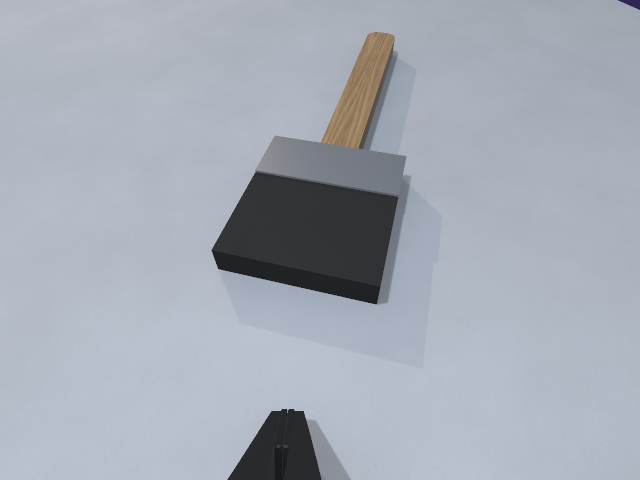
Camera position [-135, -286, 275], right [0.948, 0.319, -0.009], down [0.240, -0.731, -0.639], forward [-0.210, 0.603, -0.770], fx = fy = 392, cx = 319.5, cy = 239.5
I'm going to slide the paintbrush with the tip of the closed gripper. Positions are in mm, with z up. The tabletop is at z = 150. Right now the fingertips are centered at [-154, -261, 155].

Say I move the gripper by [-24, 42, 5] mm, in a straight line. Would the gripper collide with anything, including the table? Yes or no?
No
